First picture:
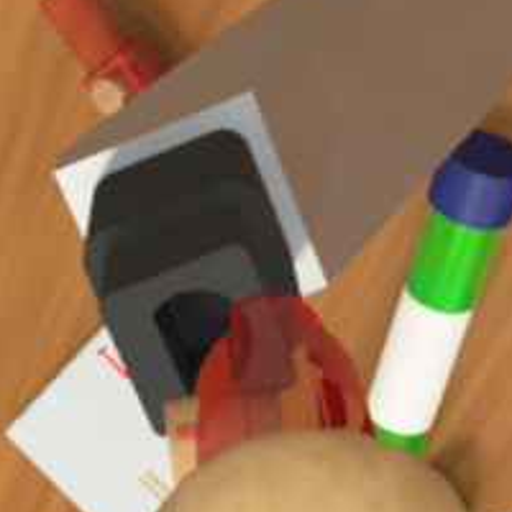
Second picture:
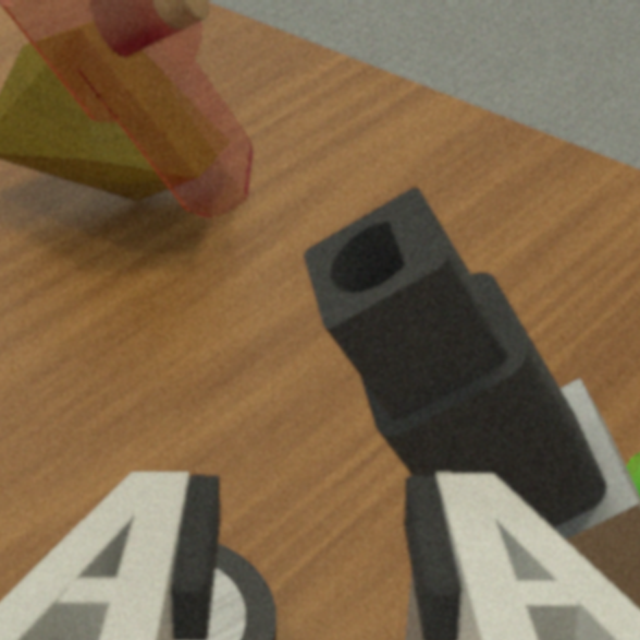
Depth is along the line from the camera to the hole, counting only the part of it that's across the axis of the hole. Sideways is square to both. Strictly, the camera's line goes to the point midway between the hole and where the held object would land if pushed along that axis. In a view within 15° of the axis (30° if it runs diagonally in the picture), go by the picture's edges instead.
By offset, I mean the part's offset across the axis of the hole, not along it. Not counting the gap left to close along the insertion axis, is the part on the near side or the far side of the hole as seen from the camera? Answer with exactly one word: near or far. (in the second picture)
near
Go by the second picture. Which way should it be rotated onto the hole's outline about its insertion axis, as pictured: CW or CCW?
CCW
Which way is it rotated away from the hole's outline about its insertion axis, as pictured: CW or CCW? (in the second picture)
CW
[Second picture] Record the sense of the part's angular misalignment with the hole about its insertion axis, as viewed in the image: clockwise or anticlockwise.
clockwise
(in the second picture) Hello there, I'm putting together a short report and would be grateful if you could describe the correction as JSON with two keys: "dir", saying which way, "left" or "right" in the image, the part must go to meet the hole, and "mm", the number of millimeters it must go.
{"dir": "right", "mm": 7}
